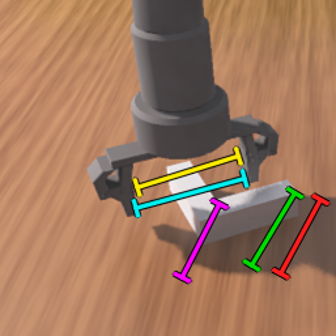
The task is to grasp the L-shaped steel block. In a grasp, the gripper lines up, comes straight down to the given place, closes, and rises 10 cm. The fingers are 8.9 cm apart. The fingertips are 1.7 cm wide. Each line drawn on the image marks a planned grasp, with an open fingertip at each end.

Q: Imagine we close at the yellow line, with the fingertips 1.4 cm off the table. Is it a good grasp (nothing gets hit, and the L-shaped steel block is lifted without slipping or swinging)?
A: No.
